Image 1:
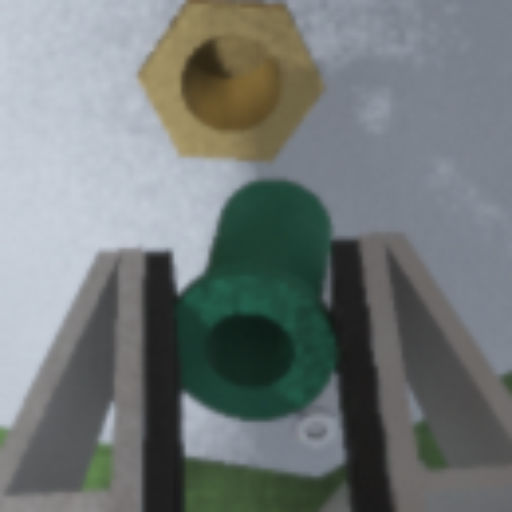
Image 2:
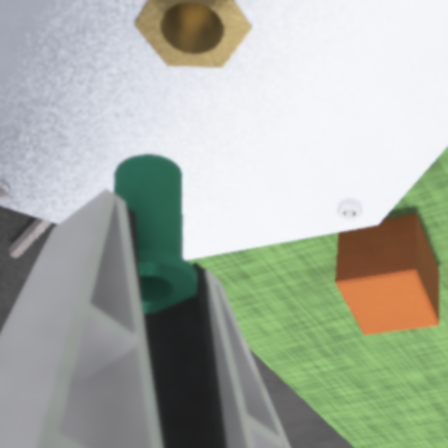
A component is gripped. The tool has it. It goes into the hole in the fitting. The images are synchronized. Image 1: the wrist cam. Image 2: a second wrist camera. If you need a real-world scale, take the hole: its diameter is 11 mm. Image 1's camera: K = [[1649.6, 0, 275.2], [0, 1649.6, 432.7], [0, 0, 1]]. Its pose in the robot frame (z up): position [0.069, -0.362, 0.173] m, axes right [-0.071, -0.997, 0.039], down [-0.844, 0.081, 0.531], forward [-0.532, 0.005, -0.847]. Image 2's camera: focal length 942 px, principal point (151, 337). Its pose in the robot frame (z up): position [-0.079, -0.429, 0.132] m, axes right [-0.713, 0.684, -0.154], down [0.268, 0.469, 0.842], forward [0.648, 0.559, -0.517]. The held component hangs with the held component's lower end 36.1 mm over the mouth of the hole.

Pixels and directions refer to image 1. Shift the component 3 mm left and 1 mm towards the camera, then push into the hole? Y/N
No. Tilt the component's rear end 8 degrees right and 4 degrees towards the camera, pivoting on its tip. Then make that move, and slide it straight in.
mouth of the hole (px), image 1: (231, 84)
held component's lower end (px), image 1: (275, 230)
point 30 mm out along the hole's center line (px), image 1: (236, 198)
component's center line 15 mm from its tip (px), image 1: (256, 319)
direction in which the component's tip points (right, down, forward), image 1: [0.10, -0.59, 0.80]
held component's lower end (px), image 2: (148, 175)
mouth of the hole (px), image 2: (192, 28)
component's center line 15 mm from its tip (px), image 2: (147, 260)
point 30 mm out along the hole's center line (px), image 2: (166, 159)
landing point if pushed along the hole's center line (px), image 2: (181, 14)
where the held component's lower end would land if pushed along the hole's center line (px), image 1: (262, 86)

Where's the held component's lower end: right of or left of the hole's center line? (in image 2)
left

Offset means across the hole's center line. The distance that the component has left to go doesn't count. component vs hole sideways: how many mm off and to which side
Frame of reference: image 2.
2 mm, left
